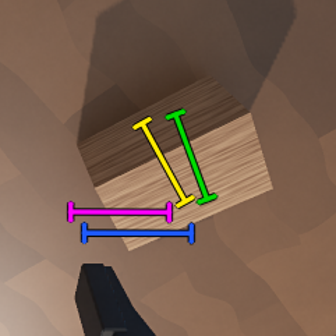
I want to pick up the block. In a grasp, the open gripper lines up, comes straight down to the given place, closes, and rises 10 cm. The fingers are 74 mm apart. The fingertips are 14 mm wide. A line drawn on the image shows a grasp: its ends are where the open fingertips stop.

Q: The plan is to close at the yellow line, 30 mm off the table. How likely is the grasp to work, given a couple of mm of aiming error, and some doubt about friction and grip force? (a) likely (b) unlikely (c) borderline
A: a
